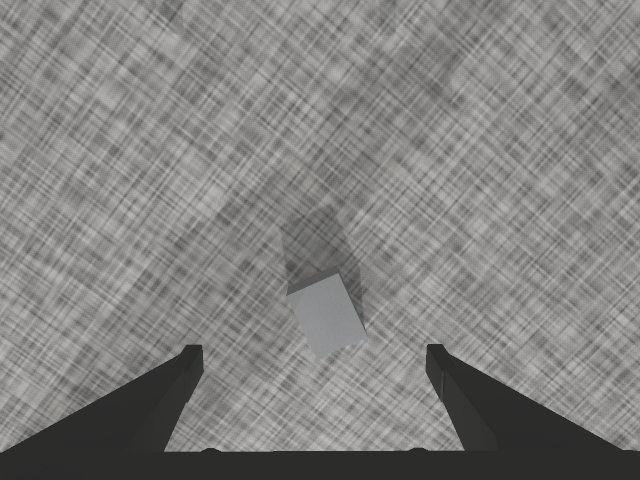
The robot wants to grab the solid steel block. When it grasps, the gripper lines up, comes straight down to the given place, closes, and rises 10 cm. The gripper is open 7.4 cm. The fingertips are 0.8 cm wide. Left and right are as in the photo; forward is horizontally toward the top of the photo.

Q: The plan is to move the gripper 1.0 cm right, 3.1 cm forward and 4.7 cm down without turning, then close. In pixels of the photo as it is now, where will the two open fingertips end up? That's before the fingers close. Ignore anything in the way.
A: [251, 241] and [424, 241]

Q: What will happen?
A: The fingers miss it, and close on air.

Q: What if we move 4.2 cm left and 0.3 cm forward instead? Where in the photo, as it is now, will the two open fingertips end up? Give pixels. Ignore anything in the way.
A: [74, 349] and [299, 349]

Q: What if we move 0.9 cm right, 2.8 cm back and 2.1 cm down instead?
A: [242, 400] and [431, 400]

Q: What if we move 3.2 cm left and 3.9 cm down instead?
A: [150, 316] and [326, 316]

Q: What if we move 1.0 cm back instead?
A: [205, 385] and [424, 385]

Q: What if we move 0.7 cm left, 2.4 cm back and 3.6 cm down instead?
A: [212, 372] and [386, 371]

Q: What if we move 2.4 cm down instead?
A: [219, 330] and [410, 330]

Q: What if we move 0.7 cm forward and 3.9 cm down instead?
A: [226, 300] and [403, 300]

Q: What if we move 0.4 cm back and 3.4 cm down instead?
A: [224, 329] and [404, 329]
